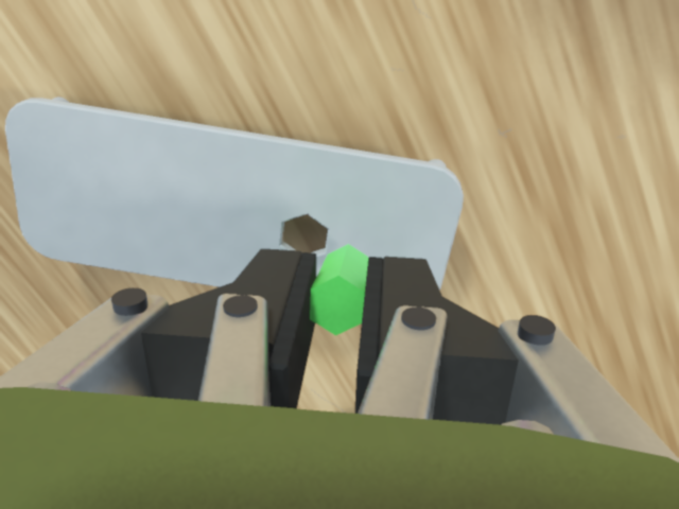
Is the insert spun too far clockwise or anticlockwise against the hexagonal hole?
anticlockwise
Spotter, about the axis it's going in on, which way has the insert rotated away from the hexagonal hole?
Counterclockwise
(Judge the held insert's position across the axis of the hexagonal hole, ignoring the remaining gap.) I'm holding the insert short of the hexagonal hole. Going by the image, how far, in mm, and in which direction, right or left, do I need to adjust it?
10.2 mm, left
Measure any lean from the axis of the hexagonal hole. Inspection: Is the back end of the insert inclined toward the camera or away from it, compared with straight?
The back end is inclined 19° toward the camera.
